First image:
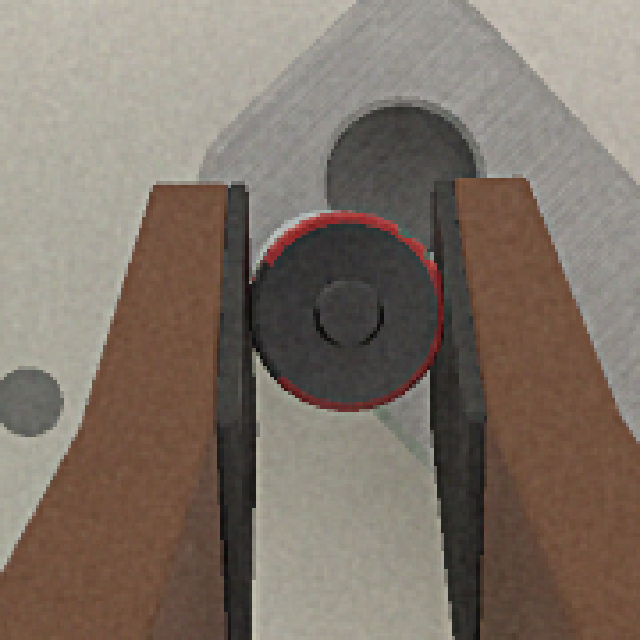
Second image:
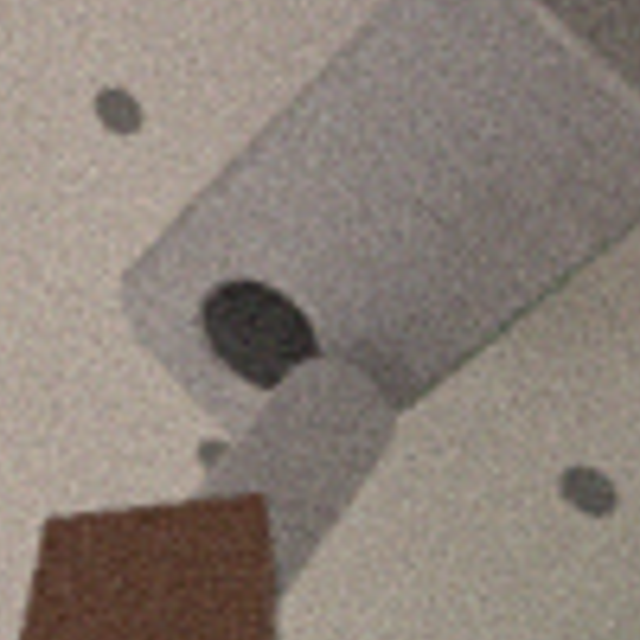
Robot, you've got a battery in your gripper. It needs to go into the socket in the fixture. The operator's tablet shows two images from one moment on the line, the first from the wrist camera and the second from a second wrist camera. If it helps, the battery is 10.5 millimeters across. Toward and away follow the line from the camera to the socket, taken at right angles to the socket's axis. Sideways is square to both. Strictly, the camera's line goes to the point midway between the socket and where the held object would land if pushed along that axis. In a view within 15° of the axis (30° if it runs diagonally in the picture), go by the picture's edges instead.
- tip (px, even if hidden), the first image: (325, 283)
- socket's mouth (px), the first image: (402, 182)
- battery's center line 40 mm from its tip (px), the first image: (345, 309)
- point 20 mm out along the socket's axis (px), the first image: (414, 174)
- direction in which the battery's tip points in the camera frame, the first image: [-0.04, -0.11, 0.99]
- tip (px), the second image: (340, 409)
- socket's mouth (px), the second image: (257, 339)
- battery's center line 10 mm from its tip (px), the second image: (291, 474)
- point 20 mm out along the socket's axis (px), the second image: (145, 471)
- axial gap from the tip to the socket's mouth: 0.3 mm
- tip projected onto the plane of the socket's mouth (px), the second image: (341, 407)
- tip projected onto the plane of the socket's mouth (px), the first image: (325, 283)
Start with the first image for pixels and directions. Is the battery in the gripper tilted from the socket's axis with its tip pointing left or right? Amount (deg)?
left, 1°
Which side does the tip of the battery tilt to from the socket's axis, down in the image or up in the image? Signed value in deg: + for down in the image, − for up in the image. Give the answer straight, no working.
-1
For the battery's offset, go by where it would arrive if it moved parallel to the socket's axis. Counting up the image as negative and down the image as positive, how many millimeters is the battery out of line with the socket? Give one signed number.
+7.3 mm
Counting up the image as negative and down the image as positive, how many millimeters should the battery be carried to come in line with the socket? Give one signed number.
-7.3 mm
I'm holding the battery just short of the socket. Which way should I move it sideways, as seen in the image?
Right.
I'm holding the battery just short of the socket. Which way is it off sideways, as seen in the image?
Left.
